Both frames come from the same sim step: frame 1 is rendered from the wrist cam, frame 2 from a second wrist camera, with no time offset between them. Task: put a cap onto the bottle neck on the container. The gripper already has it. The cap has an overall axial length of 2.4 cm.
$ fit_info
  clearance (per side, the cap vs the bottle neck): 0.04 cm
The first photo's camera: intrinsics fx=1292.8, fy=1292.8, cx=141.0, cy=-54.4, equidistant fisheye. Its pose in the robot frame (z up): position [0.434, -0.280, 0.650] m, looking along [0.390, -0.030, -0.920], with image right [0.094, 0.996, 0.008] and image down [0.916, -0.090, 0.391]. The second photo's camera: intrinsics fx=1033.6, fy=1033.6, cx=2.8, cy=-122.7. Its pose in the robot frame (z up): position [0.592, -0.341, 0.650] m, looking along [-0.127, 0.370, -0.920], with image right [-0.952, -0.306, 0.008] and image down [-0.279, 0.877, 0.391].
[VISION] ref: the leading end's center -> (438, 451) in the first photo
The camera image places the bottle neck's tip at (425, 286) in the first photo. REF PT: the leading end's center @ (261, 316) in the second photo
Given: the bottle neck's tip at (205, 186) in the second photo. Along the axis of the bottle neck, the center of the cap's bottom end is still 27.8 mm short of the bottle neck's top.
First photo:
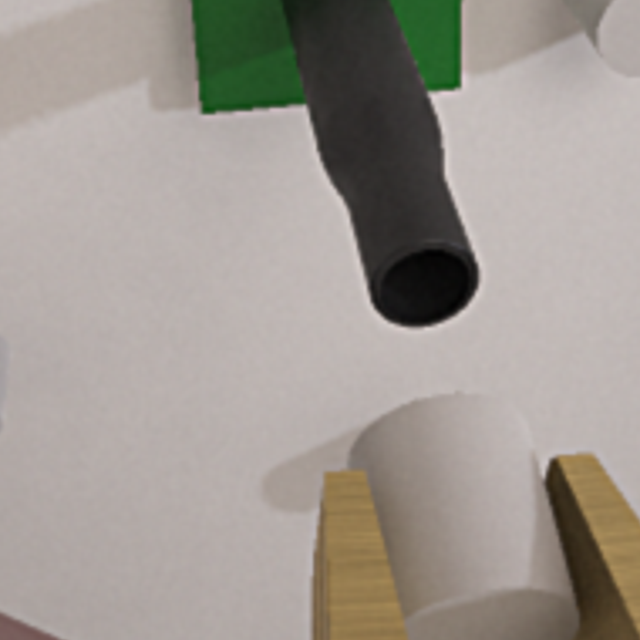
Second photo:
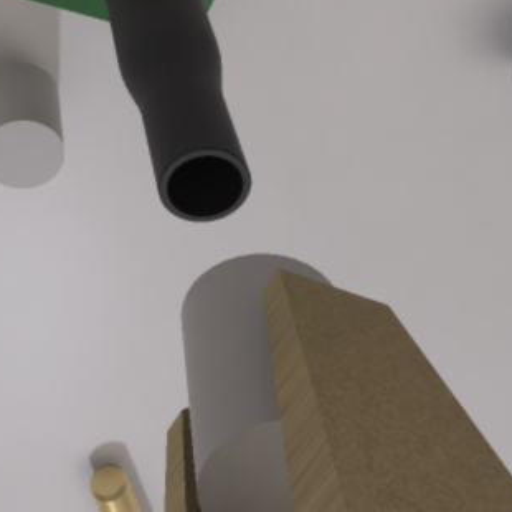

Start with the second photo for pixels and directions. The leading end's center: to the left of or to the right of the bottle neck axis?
right
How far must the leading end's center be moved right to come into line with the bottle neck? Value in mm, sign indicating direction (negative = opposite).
-2.3
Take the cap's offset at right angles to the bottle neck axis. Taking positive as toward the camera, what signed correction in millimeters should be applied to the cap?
-3.0 mm
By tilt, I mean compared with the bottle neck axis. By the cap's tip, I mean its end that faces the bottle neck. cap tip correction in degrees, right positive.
-5
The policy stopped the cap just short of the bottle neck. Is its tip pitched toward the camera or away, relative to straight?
Its tip is pitched away from the camera.
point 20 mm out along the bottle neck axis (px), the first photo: (459, 397)
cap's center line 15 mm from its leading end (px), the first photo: (463, 569)
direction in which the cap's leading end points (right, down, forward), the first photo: [0.00, -0.49, 0.87]
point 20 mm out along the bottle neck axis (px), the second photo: (234, 290)
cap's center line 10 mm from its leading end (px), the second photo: (274, 383)
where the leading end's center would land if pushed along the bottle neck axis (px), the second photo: (215, 166)
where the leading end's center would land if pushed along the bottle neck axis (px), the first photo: (394, 288)
